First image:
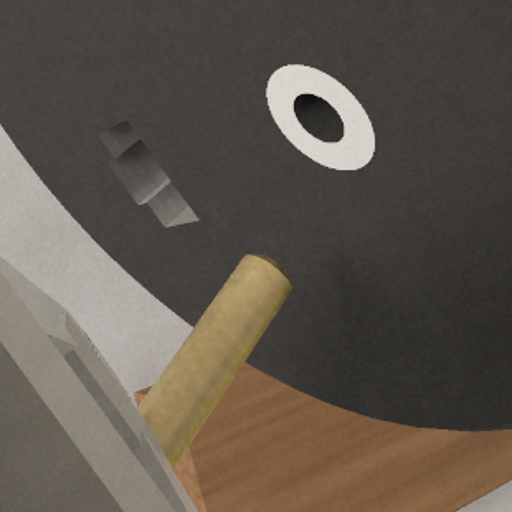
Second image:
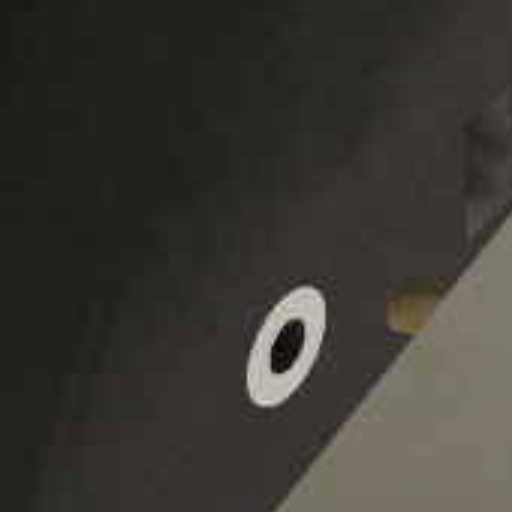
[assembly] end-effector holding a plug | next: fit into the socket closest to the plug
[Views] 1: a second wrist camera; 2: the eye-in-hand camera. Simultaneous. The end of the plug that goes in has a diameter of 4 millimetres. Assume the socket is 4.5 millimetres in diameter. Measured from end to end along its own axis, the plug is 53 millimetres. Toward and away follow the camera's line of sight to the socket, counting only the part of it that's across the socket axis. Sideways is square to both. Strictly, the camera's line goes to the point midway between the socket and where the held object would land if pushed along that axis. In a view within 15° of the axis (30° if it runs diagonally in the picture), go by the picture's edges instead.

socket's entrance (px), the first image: (318, 118)
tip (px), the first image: (271, 267)
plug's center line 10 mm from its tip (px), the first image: (193, 382)
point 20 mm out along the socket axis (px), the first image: (134, 293)
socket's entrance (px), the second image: (287, 346)
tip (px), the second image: (395, 302)
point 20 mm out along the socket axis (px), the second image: (491, 445)
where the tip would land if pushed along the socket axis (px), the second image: (305, 261)
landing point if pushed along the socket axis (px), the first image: (344, 191)

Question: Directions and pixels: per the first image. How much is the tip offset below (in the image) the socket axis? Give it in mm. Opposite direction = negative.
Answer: 5.1

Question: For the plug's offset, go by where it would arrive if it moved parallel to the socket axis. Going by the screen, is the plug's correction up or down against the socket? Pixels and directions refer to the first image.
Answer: The correction is up on the screen.

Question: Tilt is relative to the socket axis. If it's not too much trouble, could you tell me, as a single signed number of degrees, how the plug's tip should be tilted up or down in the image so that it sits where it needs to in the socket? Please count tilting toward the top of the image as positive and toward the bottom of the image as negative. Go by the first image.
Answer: -9°

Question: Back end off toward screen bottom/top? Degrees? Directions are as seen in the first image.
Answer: Toward screen bottom, 9°

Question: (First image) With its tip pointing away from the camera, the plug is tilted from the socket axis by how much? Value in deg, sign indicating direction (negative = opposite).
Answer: -7

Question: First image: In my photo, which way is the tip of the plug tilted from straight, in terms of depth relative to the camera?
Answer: Toward the camera

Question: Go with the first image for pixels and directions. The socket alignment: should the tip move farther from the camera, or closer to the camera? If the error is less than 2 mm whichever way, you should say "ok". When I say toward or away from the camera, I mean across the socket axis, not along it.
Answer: closer

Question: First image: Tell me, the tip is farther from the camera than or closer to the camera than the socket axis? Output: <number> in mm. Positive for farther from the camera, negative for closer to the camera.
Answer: 4.5

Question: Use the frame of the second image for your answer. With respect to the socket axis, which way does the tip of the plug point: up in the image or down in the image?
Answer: down
